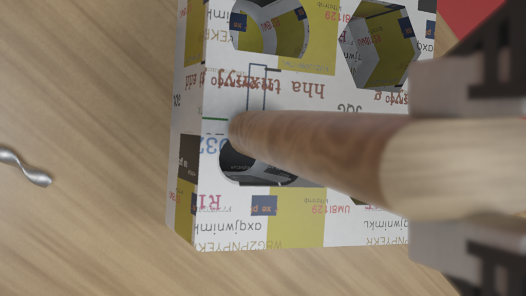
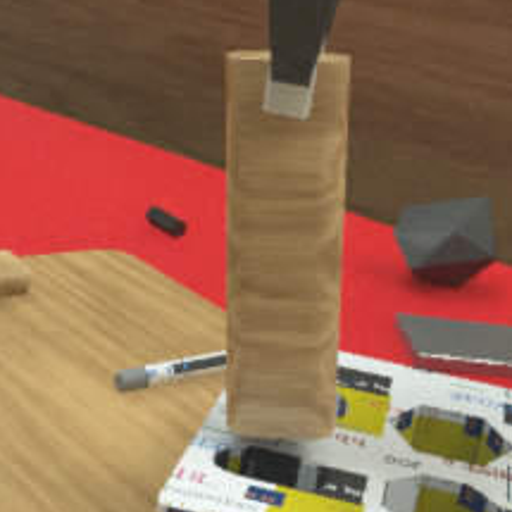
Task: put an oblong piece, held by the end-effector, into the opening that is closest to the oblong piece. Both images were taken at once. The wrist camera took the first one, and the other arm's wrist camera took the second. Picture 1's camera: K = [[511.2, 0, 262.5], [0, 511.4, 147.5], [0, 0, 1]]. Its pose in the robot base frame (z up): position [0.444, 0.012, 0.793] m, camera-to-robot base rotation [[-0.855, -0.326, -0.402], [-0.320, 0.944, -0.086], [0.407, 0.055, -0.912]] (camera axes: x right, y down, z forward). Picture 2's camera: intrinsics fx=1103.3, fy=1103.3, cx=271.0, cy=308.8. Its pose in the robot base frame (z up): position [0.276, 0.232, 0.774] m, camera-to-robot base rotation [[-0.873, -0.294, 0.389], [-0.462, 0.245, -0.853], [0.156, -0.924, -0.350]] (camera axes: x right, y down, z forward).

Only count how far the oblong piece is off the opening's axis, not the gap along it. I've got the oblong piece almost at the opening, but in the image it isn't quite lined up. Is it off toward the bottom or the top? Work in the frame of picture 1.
top

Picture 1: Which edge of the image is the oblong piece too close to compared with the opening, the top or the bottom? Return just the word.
top

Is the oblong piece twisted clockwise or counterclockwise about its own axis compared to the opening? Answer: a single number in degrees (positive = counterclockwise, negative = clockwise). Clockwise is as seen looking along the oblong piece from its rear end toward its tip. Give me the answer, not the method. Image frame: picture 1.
5.3

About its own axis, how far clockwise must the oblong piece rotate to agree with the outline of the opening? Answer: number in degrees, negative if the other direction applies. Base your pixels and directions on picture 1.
5.3

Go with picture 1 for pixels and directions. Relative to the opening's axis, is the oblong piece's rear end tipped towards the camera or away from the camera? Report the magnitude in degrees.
towards, 7.6°

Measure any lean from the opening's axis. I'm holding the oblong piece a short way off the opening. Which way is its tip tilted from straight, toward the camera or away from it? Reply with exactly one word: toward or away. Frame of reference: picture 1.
away

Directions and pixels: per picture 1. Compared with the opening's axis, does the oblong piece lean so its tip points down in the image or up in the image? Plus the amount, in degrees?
up, 2.5°

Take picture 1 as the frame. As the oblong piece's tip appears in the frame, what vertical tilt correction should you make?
Tip tilted down
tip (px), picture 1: (272, 132)
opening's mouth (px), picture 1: (262, 159)
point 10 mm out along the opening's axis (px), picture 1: (275, 162)
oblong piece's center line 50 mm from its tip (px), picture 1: (337, 144)
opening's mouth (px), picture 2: (270, 465)
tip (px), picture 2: (280, 425)
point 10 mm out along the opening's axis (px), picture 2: (276, 431)
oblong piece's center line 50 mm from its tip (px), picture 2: (283, 243)
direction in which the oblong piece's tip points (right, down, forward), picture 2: [-0.02, 0.93, 0.36]
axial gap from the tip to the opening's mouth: 0.0071 m
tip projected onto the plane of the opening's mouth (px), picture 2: (275, 449)
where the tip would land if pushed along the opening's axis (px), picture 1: (263, 131)

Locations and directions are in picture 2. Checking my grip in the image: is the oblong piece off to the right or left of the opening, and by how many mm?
Right, 0.7 mm

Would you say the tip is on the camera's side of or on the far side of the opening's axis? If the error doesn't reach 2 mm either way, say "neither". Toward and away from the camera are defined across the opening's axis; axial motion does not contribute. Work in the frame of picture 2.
far side

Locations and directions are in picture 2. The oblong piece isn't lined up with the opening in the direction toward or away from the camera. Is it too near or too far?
Too far
